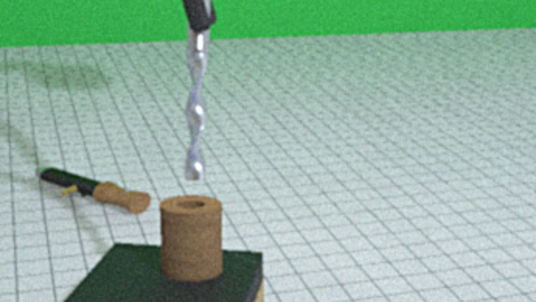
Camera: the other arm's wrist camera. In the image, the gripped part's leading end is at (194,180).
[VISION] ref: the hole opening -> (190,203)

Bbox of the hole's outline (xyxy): [177, 199, 204, 208]
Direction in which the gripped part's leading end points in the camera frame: [-0.03, 1.00, 0.04]
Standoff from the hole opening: 5.6 mm
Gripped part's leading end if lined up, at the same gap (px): (190,188)
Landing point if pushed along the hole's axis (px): (194,195)
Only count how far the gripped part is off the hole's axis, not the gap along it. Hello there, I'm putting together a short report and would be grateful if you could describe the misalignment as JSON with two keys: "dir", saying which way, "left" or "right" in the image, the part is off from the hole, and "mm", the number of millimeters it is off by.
{"dir": "right", "mm": 1.4}
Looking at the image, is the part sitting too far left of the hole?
No
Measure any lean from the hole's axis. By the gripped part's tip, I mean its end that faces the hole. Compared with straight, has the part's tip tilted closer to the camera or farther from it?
Closer to the camera.
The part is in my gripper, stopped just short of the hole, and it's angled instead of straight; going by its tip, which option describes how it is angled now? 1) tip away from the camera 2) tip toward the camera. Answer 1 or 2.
2
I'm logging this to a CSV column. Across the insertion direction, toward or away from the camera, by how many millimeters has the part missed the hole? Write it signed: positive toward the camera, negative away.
-10.2
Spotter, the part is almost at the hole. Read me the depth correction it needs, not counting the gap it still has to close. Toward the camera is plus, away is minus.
+10.2 mm
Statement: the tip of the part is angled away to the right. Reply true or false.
false
